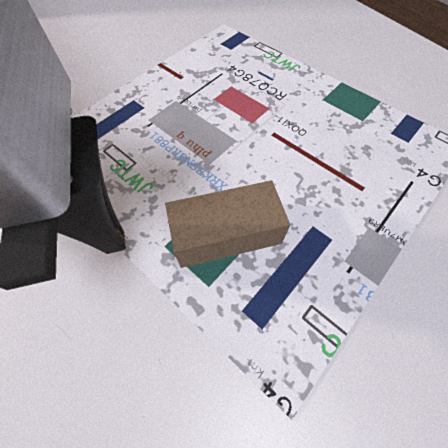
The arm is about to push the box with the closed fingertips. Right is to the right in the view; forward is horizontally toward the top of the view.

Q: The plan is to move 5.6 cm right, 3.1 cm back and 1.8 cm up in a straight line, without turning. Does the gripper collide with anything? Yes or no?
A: No
